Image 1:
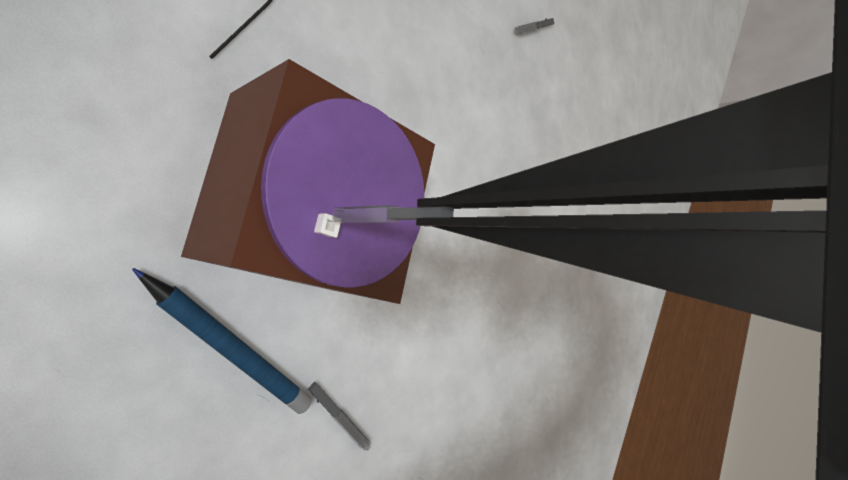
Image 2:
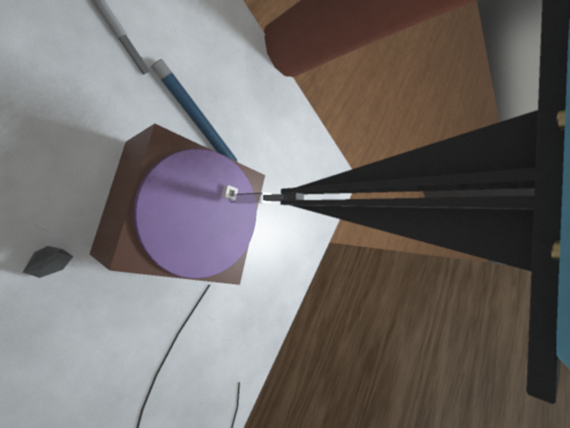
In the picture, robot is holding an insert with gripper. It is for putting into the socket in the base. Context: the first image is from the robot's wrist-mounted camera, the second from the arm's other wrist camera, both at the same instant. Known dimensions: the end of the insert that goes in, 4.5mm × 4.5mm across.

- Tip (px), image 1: (334, 215)
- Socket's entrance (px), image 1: (331, 225)
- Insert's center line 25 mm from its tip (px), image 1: (364, 214)
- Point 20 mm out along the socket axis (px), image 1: (354, 225)
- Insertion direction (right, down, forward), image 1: [-0.68, -0.03, 0.73]
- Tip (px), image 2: (230, 198)
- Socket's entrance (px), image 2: (231, 192)
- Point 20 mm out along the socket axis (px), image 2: (246, 192)
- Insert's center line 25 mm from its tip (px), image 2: (248, 198)
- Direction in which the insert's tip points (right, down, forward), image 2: [-0.68, -0.03, 0.73]
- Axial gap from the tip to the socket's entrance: 0 mm
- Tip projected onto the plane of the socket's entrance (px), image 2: (229, 198)
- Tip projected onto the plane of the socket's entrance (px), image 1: (334, 215)

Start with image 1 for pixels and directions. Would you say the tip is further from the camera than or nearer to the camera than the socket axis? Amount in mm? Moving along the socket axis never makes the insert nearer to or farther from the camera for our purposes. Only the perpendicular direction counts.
Further, 2 mm

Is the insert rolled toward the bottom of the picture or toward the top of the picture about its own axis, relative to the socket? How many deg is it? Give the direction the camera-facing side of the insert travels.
Unclear from this view: probably between 4° down and 34° down. I'd look again from closer, or from another side.

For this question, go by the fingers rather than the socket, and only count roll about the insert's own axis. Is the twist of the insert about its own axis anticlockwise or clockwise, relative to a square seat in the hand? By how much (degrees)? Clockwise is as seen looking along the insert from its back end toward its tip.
Unclear from this view: probably between 26° clockwise and 4° anticlockwise. A closer look or another angle would help.

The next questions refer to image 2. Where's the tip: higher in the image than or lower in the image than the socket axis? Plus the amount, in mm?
Lower, 5 mm

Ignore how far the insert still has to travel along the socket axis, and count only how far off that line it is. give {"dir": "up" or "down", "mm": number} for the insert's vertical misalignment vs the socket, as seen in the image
{"dir": "down", "mm": 5}
